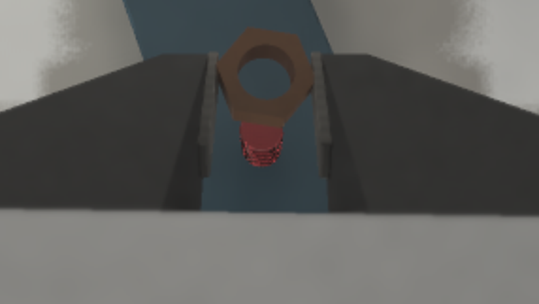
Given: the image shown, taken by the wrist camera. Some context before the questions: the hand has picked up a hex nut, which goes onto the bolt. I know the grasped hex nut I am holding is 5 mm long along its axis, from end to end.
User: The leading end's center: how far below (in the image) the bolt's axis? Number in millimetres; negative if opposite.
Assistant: -1

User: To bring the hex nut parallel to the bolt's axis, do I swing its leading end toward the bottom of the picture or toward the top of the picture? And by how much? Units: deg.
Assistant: 0°

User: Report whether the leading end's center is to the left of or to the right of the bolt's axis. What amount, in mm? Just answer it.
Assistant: 0 mm

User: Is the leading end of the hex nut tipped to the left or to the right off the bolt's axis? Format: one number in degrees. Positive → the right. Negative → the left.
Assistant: -3

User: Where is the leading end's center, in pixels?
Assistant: [263, 84]

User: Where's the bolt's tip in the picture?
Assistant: [261, 129]

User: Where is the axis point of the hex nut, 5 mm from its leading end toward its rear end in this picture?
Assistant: [266, 72]

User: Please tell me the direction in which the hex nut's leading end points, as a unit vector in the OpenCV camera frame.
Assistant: [0.01, 0.30, 0.95]

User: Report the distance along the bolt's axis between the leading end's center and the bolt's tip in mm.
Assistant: Hard to tell from nearly end-on: probably 17 to 29 mm. A side view would settle it.

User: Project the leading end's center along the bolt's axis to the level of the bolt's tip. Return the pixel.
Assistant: [263, 122]
